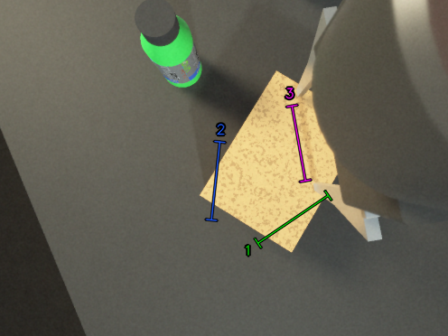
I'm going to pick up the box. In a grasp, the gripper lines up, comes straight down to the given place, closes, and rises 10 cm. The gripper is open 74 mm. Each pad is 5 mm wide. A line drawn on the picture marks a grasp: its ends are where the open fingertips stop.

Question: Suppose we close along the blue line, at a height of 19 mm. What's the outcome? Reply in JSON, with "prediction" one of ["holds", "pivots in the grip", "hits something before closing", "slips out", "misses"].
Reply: {"prediction": "slips out"}
